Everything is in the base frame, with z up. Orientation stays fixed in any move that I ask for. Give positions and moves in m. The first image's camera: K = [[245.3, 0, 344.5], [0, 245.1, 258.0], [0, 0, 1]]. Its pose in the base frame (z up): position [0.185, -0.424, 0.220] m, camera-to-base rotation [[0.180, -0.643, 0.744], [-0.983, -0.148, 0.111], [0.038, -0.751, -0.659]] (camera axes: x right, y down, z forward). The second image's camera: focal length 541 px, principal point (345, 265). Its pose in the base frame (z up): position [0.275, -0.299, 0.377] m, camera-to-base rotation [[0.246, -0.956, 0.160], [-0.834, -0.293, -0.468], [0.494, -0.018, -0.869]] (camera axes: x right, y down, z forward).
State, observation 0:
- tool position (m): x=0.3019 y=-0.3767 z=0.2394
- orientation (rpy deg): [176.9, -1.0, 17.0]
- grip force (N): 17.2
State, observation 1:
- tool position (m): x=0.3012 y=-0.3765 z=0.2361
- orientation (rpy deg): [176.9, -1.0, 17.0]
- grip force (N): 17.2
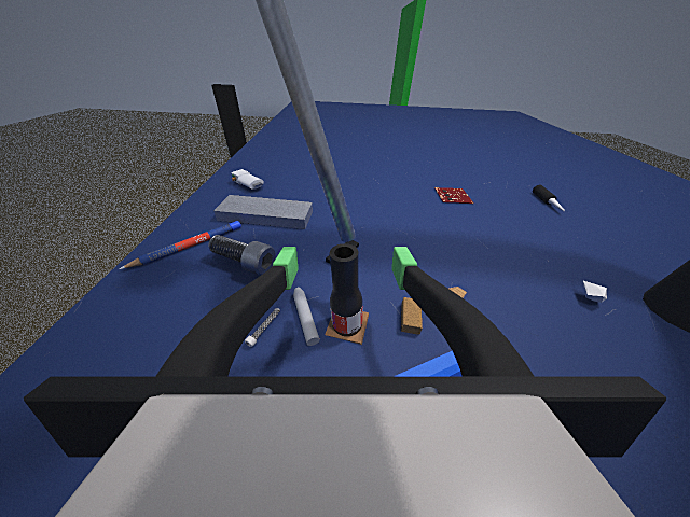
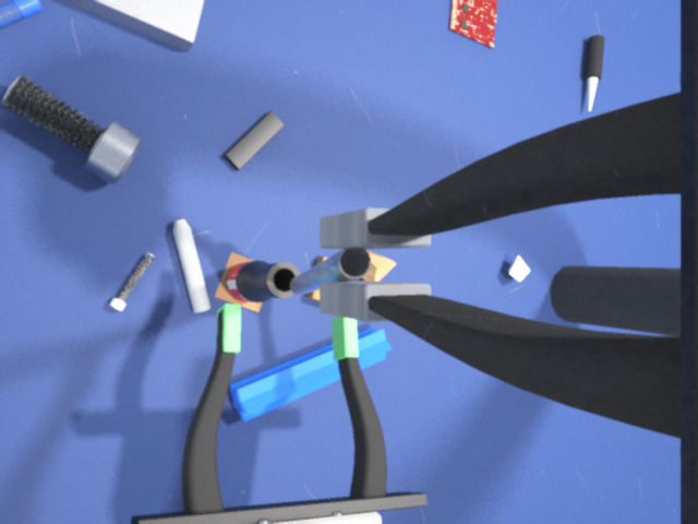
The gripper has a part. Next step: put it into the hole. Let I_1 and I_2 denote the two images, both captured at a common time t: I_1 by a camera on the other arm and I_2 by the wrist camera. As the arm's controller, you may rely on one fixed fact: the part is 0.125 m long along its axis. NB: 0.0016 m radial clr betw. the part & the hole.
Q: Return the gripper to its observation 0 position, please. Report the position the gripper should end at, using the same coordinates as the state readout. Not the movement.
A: x=0.3019 y=-0.3767 z=0.2394

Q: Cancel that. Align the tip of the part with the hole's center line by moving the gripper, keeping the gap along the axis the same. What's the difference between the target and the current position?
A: x=0.0023 y=0.0036 z=-0.0003

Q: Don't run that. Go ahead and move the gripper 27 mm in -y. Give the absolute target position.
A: x=0.3012 y=-0.4035 z=0.2361
